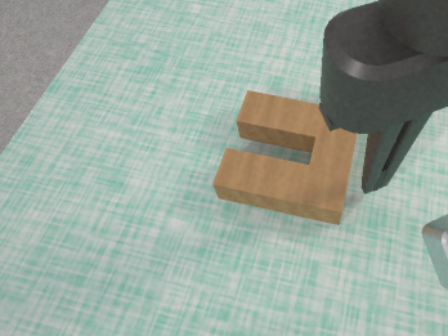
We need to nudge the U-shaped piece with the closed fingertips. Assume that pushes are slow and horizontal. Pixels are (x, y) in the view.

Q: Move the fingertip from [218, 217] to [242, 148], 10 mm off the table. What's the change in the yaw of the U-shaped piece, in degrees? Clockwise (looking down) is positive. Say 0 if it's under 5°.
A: 32
